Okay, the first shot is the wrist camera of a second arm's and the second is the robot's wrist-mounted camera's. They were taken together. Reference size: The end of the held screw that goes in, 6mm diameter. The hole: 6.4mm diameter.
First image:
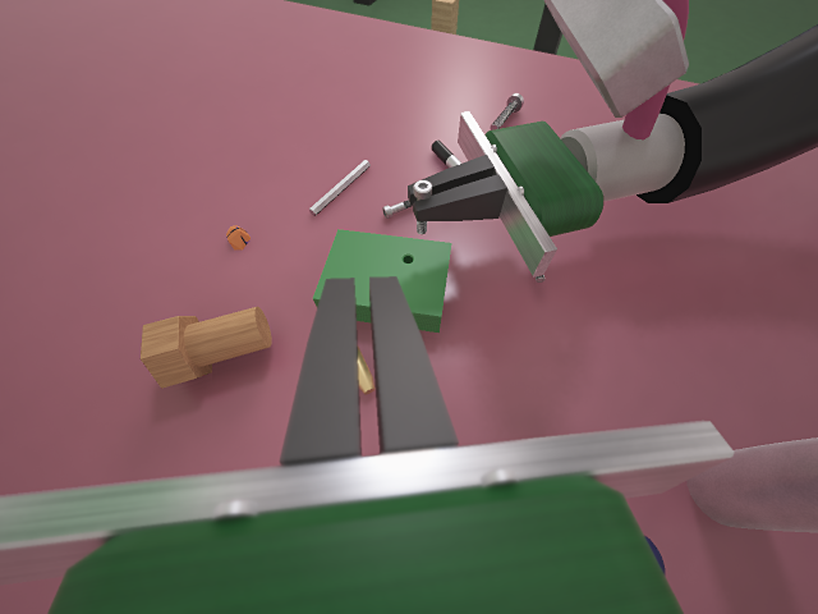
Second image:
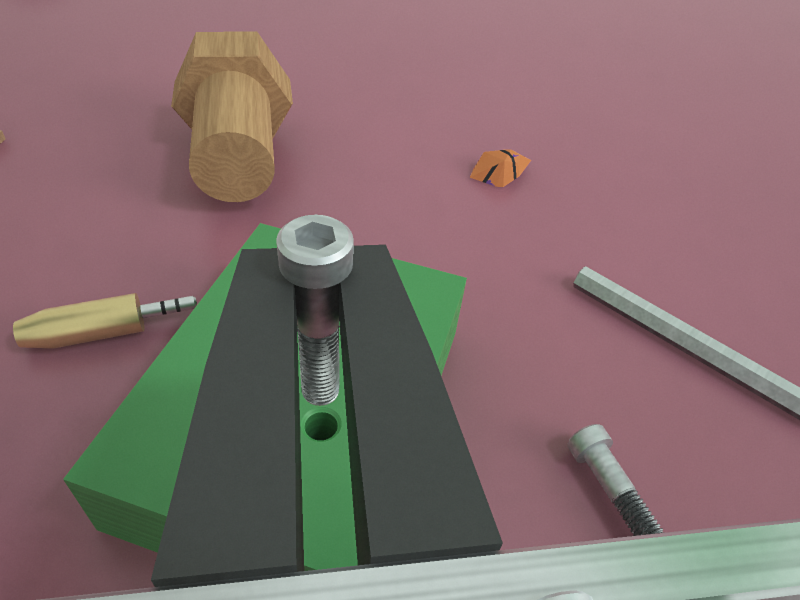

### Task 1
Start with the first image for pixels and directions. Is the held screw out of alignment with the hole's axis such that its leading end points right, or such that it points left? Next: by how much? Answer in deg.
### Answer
0°

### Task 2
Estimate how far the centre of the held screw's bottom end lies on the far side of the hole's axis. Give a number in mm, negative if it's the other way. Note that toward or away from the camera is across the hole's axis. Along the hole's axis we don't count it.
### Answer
2

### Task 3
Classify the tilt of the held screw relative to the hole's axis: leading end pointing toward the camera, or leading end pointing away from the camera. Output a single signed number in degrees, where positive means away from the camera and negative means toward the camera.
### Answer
0

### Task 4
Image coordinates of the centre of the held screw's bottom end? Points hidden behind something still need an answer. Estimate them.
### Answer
(421, 230)

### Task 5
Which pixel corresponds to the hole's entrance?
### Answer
(408, 258)

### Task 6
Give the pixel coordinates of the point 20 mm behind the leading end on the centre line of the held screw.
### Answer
(422, 204)

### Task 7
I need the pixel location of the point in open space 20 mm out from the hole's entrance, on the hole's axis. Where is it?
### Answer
(407, 237)

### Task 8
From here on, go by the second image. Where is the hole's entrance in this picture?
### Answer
(321, 424)

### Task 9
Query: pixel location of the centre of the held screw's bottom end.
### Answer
(320, 391)

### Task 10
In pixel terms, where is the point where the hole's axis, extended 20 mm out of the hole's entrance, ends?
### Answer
(318, 359)

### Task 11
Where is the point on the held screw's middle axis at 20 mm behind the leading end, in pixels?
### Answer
(317, 304)

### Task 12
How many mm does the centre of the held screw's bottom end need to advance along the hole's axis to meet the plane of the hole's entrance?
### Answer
23 mm

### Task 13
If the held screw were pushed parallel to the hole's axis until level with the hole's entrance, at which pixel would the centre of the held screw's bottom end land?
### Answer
(323, 463)

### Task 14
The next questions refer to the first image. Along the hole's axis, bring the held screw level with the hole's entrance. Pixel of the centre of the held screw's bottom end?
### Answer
(421, 256)
